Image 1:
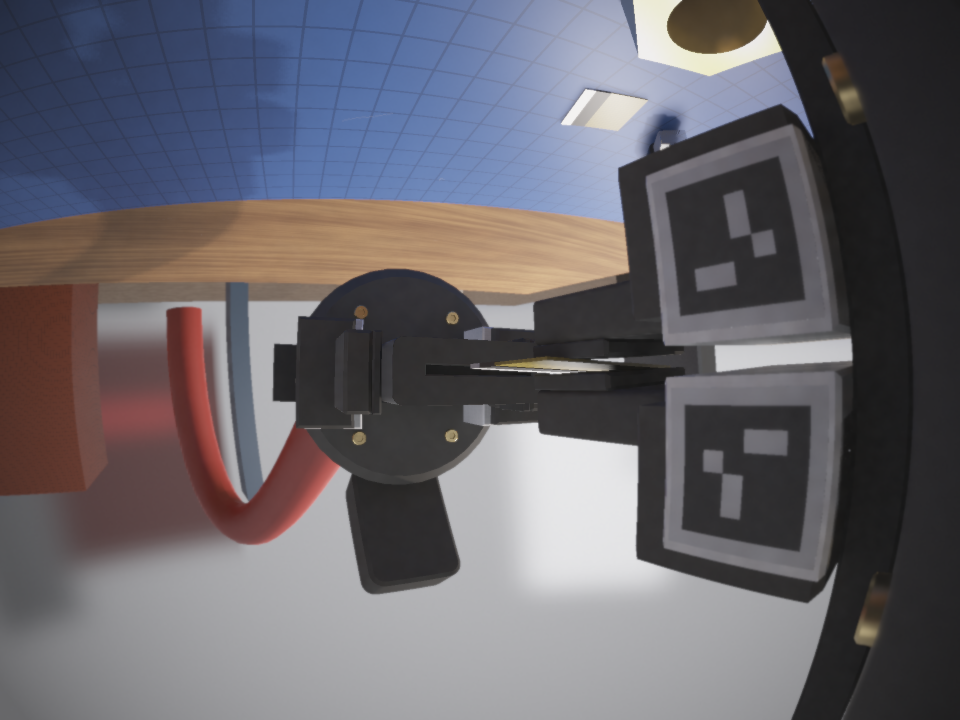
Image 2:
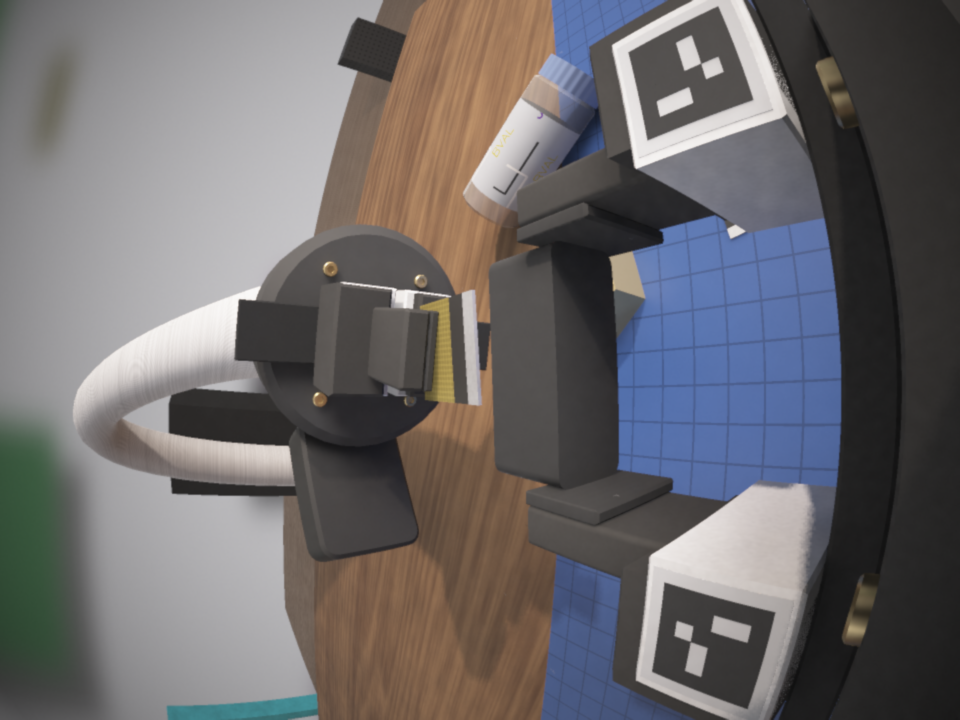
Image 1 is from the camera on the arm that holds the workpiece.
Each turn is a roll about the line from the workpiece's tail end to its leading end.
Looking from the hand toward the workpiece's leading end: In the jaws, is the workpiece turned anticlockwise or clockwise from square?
Clockwise
